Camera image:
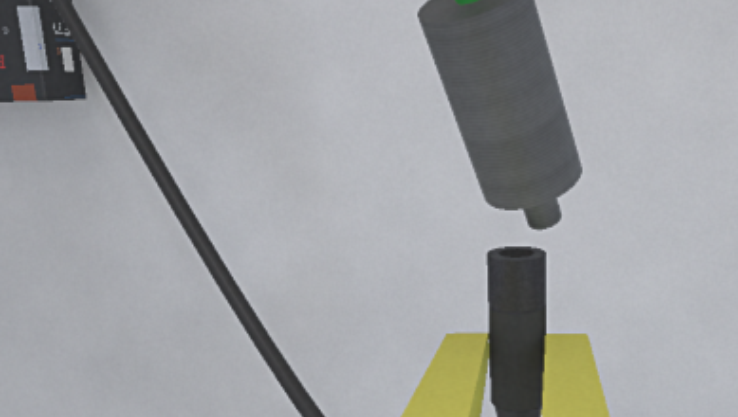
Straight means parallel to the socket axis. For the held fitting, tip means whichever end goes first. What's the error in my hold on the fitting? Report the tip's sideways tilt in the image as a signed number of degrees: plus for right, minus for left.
16°
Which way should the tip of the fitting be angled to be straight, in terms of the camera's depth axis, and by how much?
Toward the camera, 20°
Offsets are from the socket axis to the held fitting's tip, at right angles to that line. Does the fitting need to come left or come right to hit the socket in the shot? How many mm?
Left, 4.3 mm
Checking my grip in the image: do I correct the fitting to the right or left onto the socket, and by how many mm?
Left, 4.3 mm
